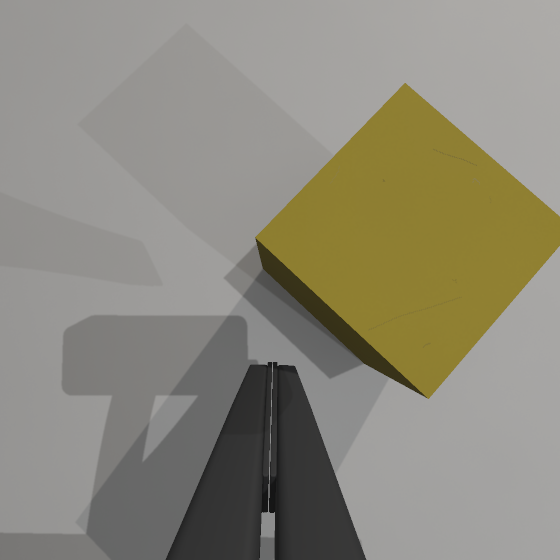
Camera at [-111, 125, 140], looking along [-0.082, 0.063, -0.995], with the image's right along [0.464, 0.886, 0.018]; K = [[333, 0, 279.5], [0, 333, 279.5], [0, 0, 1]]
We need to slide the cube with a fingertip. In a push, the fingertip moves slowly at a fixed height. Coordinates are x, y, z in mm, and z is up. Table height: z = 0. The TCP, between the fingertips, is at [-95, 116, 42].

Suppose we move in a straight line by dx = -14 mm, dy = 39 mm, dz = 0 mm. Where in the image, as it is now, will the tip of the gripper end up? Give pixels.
[368, 274]

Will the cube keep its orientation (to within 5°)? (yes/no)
yes

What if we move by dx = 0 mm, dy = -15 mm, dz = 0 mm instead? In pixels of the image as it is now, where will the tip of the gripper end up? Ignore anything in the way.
[226, 403]

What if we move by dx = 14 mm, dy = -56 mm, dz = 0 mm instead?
[114, 523]

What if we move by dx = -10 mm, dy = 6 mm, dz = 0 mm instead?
[276, 336]

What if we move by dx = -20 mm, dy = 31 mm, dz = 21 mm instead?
[351, 254]

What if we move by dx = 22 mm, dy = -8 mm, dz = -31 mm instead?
[281, 427]
